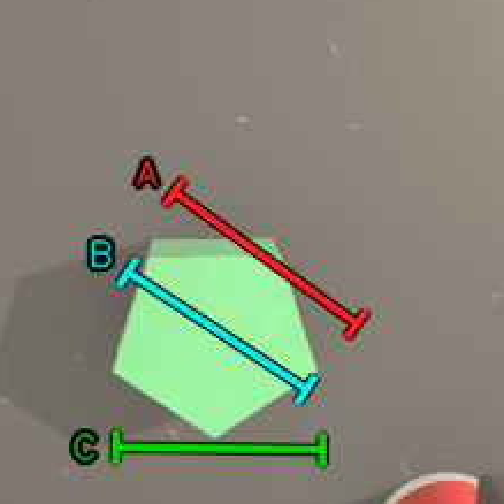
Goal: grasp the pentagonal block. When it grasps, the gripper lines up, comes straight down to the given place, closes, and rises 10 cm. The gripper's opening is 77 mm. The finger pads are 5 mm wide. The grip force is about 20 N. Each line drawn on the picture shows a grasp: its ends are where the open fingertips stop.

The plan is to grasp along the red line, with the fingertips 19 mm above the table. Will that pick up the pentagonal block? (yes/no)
no
